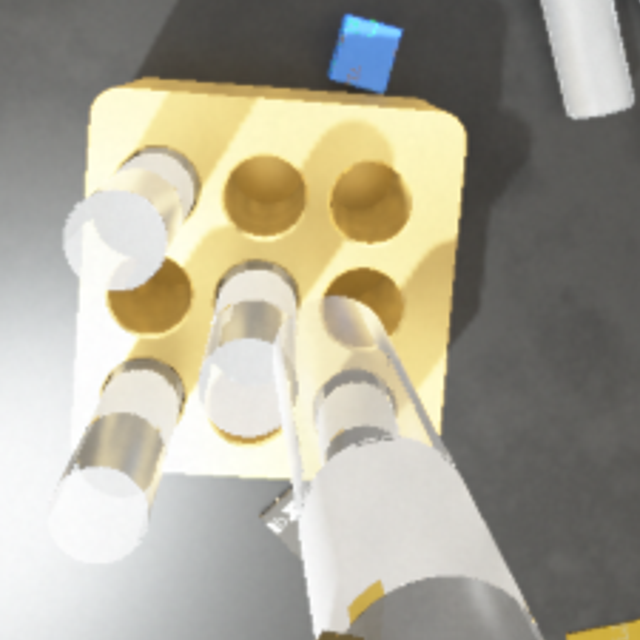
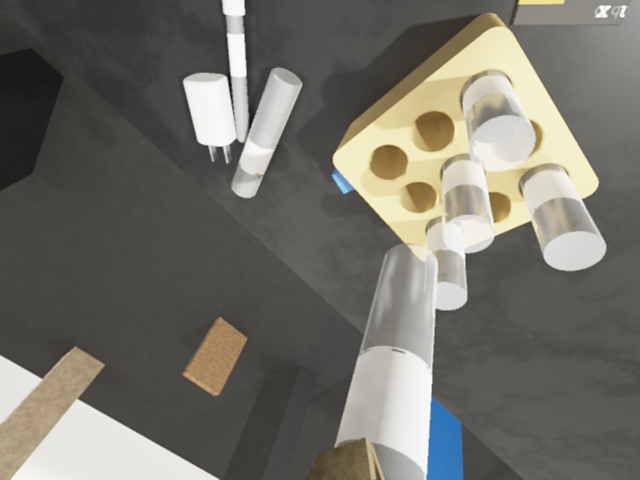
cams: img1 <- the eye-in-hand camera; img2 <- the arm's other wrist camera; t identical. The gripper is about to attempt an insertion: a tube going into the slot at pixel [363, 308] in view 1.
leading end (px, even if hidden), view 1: x=330, y=350
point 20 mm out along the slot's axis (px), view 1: x=370, y=334
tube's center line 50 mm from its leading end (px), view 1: x=383, y=514
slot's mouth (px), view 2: x=432, y=133
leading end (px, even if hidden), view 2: x=410, y=263
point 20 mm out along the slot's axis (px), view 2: x=431, y=149
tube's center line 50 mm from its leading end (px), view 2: x=393, y=368
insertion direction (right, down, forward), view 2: [0.27, -0.62, 0.73]
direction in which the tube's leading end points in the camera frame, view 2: [0.30, -0.56, 0.77]
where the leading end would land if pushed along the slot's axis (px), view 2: x=420, y=171
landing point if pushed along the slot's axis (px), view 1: x=315, y=242

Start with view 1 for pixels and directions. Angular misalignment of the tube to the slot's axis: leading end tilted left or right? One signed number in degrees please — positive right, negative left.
-4

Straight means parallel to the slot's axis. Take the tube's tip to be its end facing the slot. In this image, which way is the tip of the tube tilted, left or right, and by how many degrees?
Left, 4 degrees

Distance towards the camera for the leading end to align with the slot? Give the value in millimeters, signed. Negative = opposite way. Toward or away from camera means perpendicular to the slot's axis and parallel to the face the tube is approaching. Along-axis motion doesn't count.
-21.0

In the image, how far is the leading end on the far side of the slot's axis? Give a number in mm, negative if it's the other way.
-21.0

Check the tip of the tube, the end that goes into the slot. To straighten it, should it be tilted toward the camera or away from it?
Away from it
